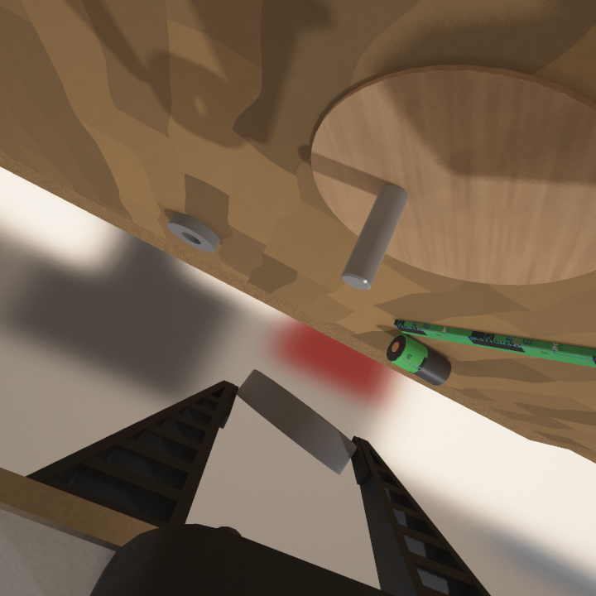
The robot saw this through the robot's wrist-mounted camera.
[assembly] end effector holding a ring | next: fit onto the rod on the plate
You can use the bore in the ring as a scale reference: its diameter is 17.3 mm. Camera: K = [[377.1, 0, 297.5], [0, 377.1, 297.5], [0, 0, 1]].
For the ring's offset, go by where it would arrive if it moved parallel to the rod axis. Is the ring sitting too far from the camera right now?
No

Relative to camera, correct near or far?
Far

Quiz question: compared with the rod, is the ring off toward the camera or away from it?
Toward it

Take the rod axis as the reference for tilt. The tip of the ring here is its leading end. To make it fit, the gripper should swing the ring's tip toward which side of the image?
Left

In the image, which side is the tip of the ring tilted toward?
Right

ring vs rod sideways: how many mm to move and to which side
1.1 mm, left

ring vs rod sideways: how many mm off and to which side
1.1 mm, right

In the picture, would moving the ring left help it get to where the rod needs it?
Yes

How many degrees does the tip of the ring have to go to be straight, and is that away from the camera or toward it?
2.6°, toward the camera

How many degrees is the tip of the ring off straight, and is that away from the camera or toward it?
2.6°, away from the camera

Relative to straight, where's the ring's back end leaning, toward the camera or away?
It's leaning toward the camera.
